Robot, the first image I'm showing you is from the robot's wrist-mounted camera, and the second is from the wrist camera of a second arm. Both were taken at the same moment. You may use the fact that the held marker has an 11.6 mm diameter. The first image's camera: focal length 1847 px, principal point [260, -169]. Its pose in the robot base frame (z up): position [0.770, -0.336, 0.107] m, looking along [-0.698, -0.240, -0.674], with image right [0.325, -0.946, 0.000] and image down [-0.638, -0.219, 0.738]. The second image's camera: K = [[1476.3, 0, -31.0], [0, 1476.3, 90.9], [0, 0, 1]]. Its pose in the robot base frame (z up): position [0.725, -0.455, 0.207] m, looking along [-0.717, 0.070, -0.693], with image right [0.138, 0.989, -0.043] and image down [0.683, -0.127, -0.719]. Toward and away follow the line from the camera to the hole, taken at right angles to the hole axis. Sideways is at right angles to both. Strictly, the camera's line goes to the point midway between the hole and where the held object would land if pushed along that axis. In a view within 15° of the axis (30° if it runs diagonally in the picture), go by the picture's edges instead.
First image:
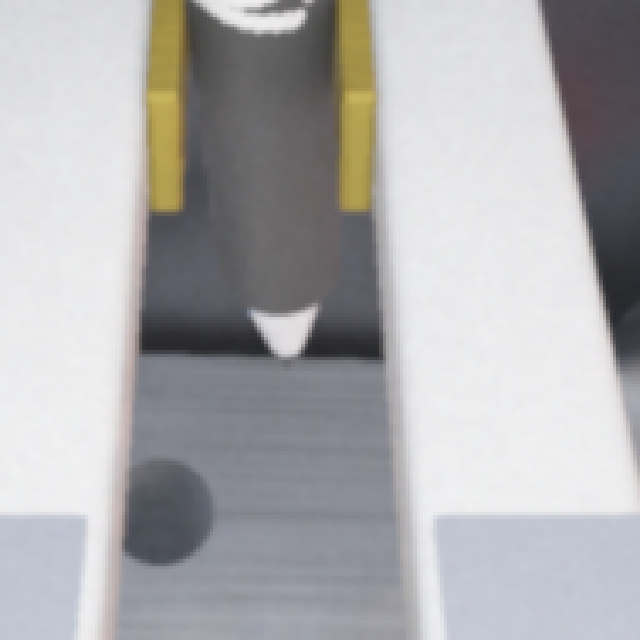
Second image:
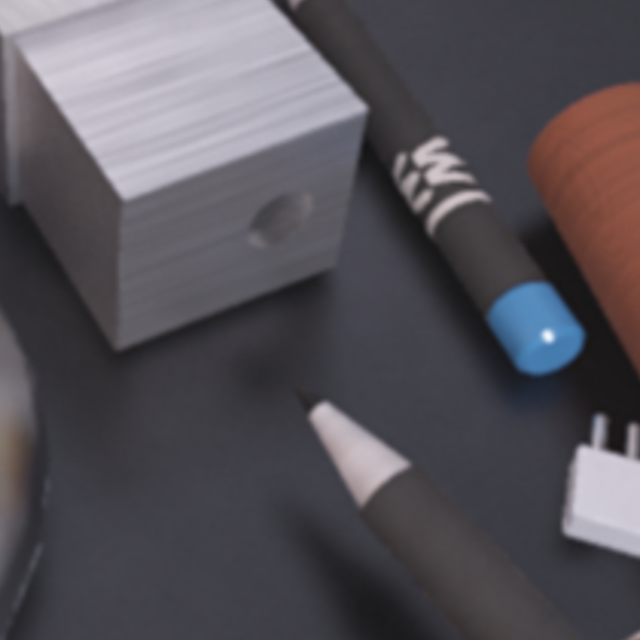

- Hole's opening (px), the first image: [160, 511]
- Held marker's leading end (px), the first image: [288, 363]
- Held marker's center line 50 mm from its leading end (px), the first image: [265, 87]
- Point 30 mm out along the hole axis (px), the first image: [167, 390]
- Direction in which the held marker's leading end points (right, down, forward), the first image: [0.05, 0.67, 0.74]
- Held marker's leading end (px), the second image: [296, 385]
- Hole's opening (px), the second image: [280, 219]
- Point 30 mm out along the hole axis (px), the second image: [389, 357]
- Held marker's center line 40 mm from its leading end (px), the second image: [488, 600]
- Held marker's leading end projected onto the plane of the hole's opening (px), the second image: [210, 266]
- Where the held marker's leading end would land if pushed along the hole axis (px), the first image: [271, 466]
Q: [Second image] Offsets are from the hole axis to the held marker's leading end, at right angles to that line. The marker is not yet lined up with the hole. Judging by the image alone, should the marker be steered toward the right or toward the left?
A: Toward the right
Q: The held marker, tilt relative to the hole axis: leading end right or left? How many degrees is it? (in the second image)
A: Left, 6 deg
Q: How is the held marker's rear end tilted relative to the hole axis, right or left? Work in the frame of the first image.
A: Left
